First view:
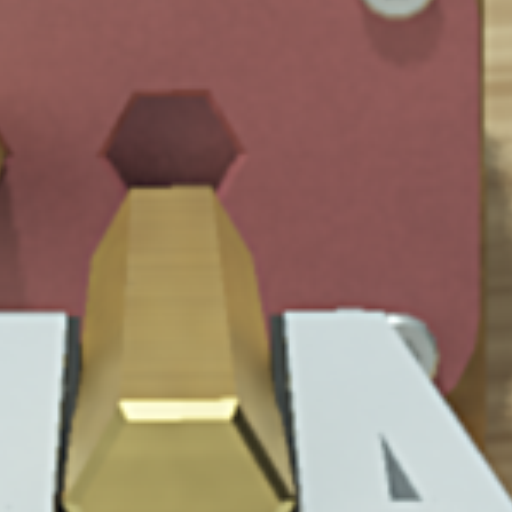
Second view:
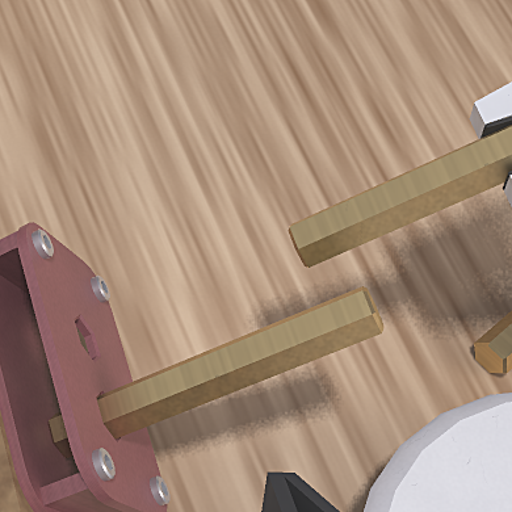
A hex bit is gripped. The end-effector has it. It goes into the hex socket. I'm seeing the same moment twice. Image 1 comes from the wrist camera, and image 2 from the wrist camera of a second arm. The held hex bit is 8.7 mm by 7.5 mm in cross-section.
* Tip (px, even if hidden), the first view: [171, 255]
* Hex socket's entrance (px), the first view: [172, 155]
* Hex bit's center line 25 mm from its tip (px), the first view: [174, 340]
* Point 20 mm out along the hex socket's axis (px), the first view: [172, 200]
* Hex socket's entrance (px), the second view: [87, 338]
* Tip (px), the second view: [297, 247]
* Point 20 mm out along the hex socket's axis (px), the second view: [188, 293]
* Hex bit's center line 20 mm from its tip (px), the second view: [414, 195]
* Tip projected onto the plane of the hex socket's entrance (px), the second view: [87, 338]
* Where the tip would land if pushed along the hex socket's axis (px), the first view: [171, 156]
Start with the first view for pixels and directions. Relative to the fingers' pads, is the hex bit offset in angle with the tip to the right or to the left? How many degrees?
0°
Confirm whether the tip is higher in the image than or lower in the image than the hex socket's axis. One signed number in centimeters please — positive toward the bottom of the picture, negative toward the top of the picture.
0.00
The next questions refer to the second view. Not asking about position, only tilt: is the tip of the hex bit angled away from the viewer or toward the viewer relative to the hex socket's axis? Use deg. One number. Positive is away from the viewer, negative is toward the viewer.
0
